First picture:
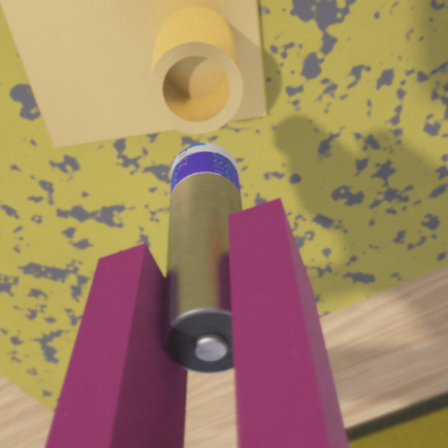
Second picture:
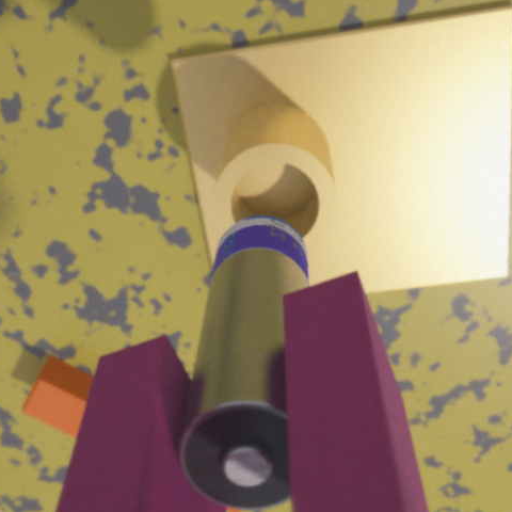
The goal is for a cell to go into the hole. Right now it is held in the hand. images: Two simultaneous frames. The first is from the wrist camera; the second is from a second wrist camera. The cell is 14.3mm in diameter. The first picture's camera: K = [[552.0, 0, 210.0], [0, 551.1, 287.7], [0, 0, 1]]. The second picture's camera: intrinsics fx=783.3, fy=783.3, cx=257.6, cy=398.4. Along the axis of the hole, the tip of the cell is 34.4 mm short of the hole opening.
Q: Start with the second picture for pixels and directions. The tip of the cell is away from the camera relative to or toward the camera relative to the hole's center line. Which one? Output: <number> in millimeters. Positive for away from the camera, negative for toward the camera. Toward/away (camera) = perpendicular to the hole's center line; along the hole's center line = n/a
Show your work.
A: The second picture: tip at (261, 259), hole at (275, 206)
The first picture: tip at (204, 172), hole at (196, 90)
Let g be the gap along the axis, d the offset away from the second picture's camera, and s the offset to the right in the second picture
s ≈ -1.8 mm
In the second picture it looks 8.0 mm out along the axis: 0.34 g + 0.94 d + 0.02 s = 8.0
In the first picture it looks 16.7 mm out along the axis: 0.38 g - 0.93 d - 0.03 s = 16.7
Solving: g = 34.3 mm, d = -3.9 mm
Answer: -3.9
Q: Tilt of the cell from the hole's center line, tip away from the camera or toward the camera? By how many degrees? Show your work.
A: Tip at (261, 259)
50 mm back along its center line: (247, 460)
If it were straight, that would be at (248, 459)
The difference has a component of 1.9 px away from the camera
At about 7.72 px/mm, that's 1.9 / 7.72 = 0.2 mm
Its rear end leans asin(0.2 / 50) = 0° that way
Answer: 0°
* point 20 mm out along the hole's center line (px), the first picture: (196, 125)
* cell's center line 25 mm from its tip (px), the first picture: (206, 242)
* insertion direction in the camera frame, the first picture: [-0.02, -0.67, 0.74]
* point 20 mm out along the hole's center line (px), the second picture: (273, 246)
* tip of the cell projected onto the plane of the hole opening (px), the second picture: (266, 185)
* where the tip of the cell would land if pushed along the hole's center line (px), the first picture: (202, 105)
